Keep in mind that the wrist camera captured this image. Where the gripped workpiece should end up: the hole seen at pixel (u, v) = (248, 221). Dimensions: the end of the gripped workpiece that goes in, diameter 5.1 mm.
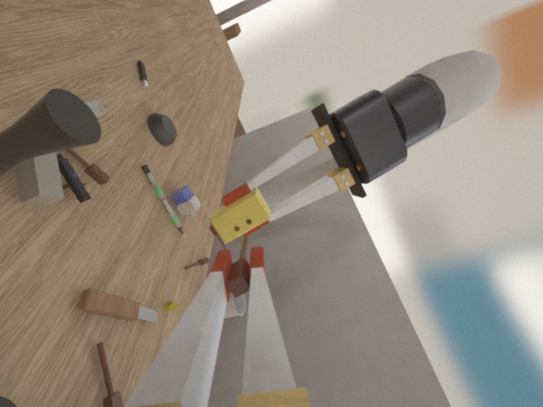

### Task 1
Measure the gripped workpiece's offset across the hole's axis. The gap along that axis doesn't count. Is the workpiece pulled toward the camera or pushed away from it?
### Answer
pushed
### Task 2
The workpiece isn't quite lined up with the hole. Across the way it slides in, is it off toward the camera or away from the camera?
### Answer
away
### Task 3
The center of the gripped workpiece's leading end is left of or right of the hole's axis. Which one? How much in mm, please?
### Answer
left, 0.6 mm
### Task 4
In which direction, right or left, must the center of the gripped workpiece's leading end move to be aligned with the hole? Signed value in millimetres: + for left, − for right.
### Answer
-0.6
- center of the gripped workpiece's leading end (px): (245, 238)
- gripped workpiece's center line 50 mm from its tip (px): (241, 267)
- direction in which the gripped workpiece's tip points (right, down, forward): [-0.07, -0.27, 0.96]
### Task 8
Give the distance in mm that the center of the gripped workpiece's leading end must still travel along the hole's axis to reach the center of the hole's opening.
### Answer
Can't tell exactly at this size: probably 5 to 29 mm. A closer look would settle it.
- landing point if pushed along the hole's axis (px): (247, 229)
